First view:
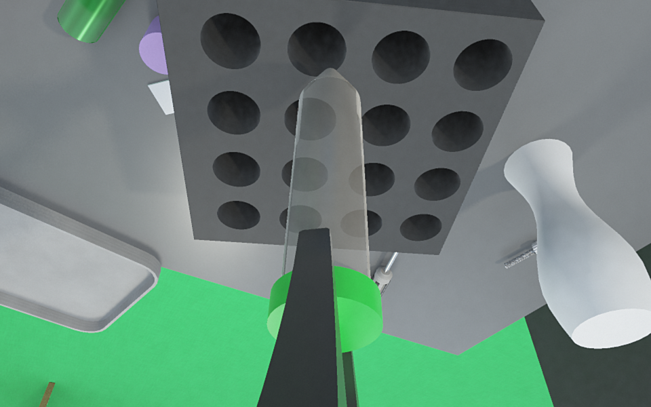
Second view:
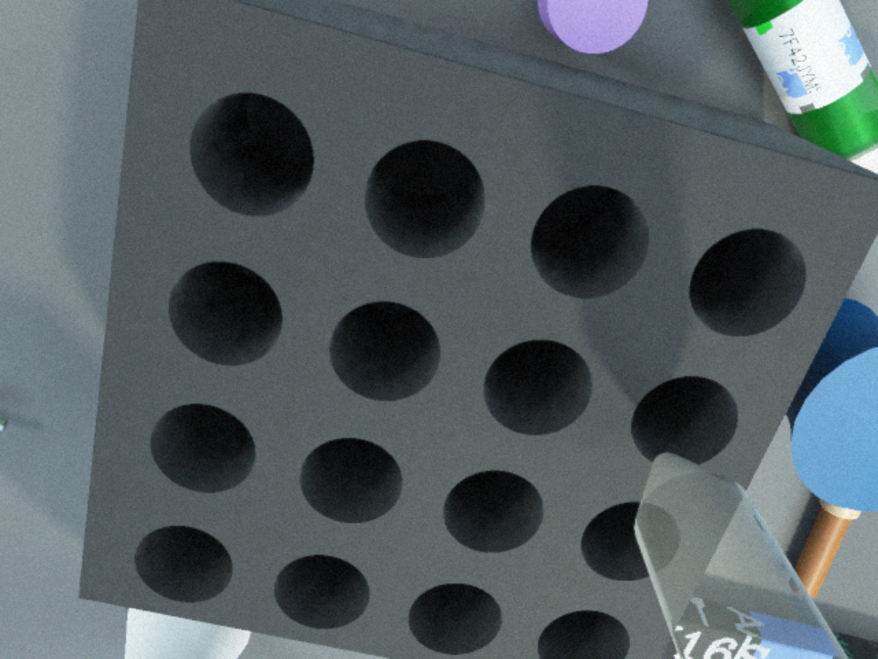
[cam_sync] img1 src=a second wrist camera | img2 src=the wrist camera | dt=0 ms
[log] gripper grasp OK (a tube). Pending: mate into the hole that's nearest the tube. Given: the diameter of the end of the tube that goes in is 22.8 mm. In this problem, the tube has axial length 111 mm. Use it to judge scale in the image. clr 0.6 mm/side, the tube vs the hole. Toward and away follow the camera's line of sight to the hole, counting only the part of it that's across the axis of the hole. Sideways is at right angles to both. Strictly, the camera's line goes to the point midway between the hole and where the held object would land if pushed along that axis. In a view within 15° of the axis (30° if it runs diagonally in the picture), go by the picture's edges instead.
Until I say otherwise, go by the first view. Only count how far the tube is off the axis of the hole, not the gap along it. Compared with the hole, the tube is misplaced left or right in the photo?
Right
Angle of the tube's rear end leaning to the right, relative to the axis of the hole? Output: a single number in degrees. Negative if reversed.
-1
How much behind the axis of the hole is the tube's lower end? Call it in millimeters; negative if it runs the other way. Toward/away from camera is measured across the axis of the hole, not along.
5.2
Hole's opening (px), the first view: [316, 50]
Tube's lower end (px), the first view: [330, 74]
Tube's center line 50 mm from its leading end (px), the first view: [328, 157]
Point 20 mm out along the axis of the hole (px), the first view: [316, 77]
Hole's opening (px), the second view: [684, 423]
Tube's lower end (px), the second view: [666, 463]
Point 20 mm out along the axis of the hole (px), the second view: [712, 475]
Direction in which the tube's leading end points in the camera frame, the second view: [0.00, -0.39, 0.92]
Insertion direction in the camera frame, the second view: [0.00, -0.41, 0.91]
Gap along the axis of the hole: 9.3 mm
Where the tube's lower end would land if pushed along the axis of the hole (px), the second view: [655, 440]
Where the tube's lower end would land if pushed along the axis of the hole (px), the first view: [330, 62]
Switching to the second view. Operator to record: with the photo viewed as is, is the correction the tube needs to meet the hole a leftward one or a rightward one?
Rightward
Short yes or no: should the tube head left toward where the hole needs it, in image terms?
No
